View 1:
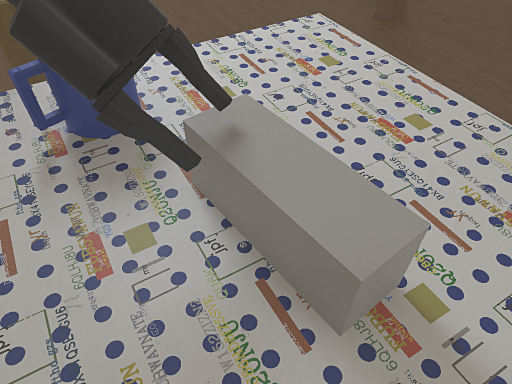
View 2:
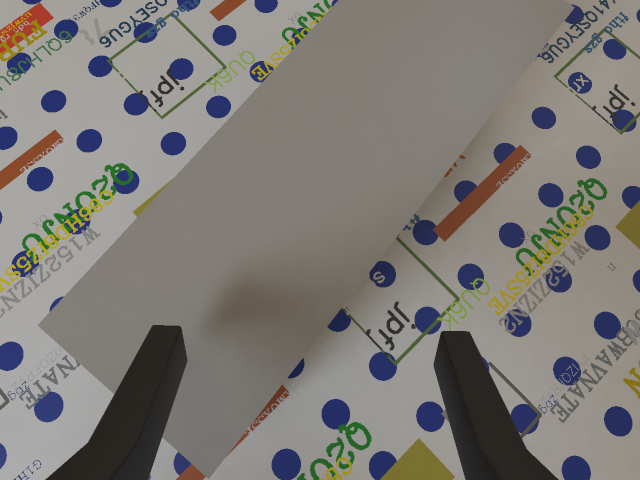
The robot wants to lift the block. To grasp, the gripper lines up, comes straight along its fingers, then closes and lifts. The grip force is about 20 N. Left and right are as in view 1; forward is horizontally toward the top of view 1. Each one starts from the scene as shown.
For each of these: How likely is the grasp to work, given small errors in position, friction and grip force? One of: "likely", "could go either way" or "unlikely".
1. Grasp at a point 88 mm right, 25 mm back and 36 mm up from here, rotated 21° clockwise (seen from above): unlikely
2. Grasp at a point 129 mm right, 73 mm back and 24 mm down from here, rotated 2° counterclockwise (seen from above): unlikely
